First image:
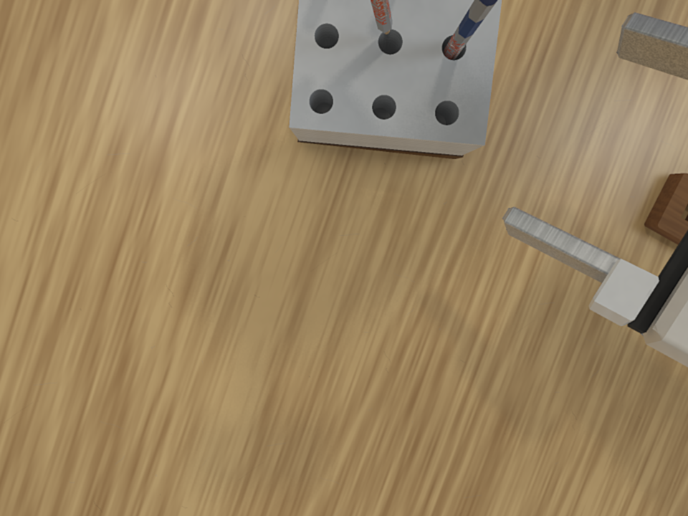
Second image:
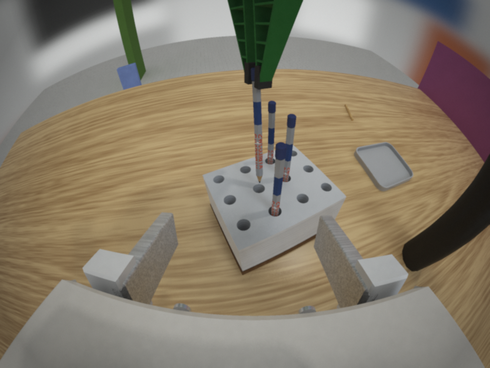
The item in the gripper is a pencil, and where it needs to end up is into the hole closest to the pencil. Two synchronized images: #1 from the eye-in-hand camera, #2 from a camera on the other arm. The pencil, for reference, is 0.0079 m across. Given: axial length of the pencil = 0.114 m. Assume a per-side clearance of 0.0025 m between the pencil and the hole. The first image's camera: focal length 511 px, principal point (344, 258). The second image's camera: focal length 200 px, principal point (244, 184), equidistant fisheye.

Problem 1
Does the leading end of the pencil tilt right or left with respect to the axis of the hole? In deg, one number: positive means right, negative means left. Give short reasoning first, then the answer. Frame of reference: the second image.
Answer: Leading end at (259, 182)
50 mm back along its center line: (258, 138)
If it were straight, that would be at (259, 143)
The difference has a component of 1.0 px left
At about 1.11 px/mm, that's 1.0 / 1.11 = 0.9 mm
Its back end leans asin(0.9 / 50) = 1° that way, so its leading end points right
Answer: 1
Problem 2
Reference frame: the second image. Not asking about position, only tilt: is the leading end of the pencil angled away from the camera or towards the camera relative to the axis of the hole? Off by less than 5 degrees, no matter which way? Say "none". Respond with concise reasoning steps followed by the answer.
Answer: Leading end at (259, 182)
50 mm back along its center line: (258, 138)
If it were straight, that would be at (259, 143)
The difference has a component of 5.9 px away from the camera
At about 0.62 px/mm, that's 5.9 / 0.62 = 9.5 mm
Its back end leans asin(9.5 / 50) = 11° that way, so its leading end points towards the camera
Answer: Towards
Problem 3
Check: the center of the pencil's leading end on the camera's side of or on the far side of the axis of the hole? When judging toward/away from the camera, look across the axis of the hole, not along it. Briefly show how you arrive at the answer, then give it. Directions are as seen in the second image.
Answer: The second image: leading end at (259, 182), hole at (258, 188)
The first image: leading end at (387, 34), hole at (390, 41)
Let g be the gap along the axis, d the offset away from the second image's camera, and s the offset to the right in the second image
s ≈ 0.8 mm
In the second image it looks 5.8 mm out along the axis: 0.67 g + 0.74 d = 5.8
In the first image it looks -2.6 mm across the axis (right is positive): -0.95 d + 0.32 s = -2.6
Solving: g = 5.3 mm, d = 3.0 mm
Answer: Far side
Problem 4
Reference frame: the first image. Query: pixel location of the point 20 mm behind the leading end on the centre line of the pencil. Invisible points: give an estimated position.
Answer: (383, 16)
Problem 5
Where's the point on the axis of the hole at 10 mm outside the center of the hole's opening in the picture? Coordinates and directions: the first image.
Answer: (392, 35)
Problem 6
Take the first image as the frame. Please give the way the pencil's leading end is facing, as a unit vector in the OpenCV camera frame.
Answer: [0.18, -0.01, 0.98]
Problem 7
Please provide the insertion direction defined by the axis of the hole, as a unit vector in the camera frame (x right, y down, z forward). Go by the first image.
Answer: [0.01, -0.10, 0.99]
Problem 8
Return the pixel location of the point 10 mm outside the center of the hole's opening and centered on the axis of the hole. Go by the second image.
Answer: (258, 181)
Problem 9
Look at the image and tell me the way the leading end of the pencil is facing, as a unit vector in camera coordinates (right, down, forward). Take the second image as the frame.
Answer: [0.06, 0.81, 0.58]
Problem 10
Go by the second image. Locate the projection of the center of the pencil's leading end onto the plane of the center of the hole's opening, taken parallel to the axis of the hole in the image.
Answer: (259, 186)
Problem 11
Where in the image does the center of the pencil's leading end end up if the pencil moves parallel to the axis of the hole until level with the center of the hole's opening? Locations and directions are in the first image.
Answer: (386, 37)
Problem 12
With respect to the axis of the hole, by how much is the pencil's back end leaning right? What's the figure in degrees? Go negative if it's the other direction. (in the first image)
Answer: -11
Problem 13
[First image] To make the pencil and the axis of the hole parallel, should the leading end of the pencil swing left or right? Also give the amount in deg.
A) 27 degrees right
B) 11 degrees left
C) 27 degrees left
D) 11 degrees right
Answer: B
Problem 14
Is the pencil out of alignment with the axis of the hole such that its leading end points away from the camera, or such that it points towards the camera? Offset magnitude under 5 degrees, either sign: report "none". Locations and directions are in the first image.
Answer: none
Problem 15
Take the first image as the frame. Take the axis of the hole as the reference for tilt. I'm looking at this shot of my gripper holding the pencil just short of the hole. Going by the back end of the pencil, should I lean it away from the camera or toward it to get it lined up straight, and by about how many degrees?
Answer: Toward the camera, 3°
